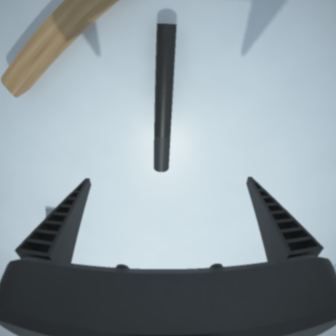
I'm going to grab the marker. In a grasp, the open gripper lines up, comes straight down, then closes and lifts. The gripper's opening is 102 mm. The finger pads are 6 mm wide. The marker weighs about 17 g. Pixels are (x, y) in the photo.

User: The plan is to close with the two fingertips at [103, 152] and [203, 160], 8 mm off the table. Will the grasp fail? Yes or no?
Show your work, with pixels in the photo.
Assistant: Way in: clear.
The fingers overlap it by 8 mm from their tips.
Width at the pads: 15 mm
Once gripped, the pads press on it head-on.
Weight: about 17 g
Center of mass: [163, 104], 57 mm horizontally from the middle of where it's gripped
The pads can hold that.
Answer: No
